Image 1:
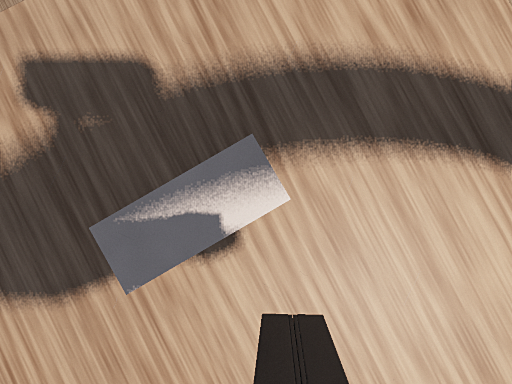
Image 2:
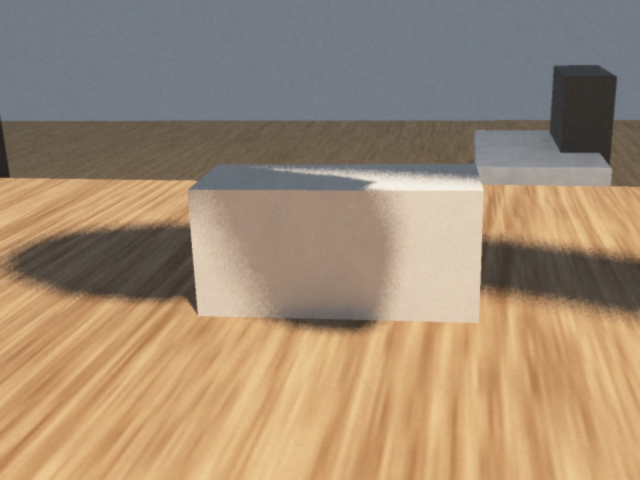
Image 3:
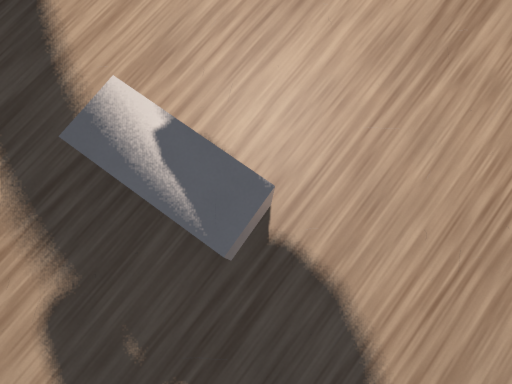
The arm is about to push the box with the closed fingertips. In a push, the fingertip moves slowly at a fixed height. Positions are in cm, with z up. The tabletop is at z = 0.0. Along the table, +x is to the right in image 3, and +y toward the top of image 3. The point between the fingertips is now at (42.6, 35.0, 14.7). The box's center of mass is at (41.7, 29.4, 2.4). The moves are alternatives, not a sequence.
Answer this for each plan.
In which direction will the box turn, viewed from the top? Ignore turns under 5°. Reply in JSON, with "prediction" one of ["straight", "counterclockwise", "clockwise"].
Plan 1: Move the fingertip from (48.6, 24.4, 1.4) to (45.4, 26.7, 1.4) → {"prediction": "straight"}
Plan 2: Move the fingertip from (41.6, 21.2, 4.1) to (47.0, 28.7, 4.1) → {"prediction": "counterclockwise"}
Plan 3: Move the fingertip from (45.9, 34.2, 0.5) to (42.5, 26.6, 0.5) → {"prediction": "clockwise"}
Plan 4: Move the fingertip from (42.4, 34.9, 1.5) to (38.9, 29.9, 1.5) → {"prediction": "counterclockwise"}
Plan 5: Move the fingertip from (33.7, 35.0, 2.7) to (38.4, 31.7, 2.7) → {"prediction": "straight"}
